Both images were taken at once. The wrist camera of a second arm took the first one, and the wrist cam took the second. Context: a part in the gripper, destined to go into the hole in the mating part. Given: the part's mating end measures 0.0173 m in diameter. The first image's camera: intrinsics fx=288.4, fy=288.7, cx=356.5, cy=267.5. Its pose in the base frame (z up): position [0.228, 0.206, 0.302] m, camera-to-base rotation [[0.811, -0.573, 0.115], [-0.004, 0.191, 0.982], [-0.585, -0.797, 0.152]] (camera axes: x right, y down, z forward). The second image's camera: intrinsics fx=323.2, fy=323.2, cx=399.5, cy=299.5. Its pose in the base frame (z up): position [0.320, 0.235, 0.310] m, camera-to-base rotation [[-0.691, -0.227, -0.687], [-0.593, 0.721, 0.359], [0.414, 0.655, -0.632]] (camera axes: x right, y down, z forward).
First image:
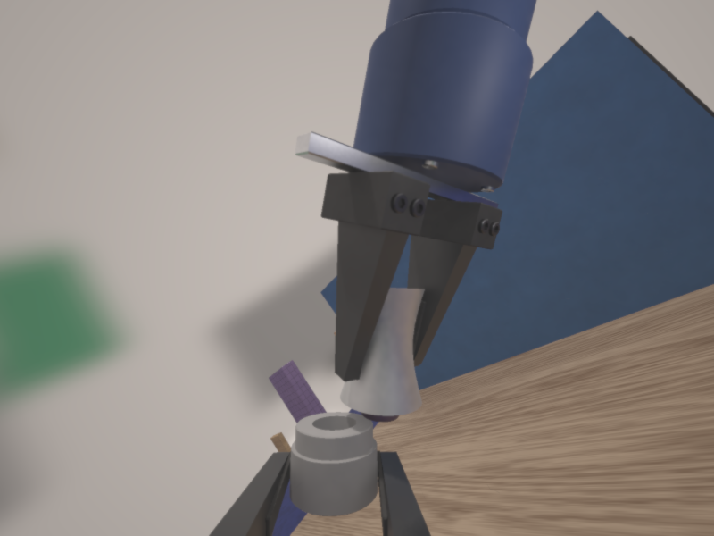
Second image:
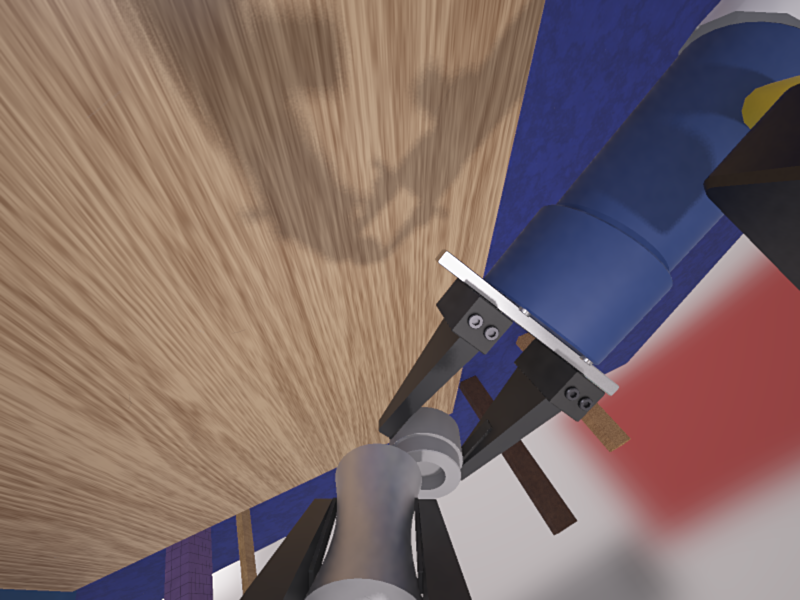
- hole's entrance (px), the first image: [334, 422]
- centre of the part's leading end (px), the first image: [380, 413]
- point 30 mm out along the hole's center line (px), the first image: [335, 347]
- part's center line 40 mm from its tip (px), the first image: [383, 320]
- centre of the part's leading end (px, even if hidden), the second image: [379, 467]
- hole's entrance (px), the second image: [424, 476]
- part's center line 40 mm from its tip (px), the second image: [369, 567]
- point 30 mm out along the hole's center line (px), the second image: [425, 553]
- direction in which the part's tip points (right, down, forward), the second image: [0.02, -0.28, 0.96]
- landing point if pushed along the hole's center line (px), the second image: [380, 463]
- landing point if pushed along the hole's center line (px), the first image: [380, 417]
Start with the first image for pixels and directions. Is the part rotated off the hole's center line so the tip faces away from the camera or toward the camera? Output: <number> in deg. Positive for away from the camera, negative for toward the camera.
8
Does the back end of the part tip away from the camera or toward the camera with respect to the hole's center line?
toward
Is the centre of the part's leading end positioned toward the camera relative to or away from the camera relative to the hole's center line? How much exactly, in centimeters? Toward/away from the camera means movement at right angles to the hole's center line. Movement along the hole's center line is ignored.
away, 0.67 cm
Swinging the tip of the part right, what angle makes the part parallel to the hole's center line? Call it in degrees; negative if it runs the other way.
3
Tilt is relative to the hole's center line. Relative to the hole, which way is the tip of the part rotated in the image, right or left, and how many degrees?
Left, 3 degrees
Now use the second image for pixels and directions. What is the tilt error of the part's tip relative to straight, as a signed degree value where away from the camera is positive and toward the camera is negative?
+8°
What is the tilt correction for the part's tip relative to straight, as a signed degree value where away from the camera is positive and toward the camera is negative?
-8°
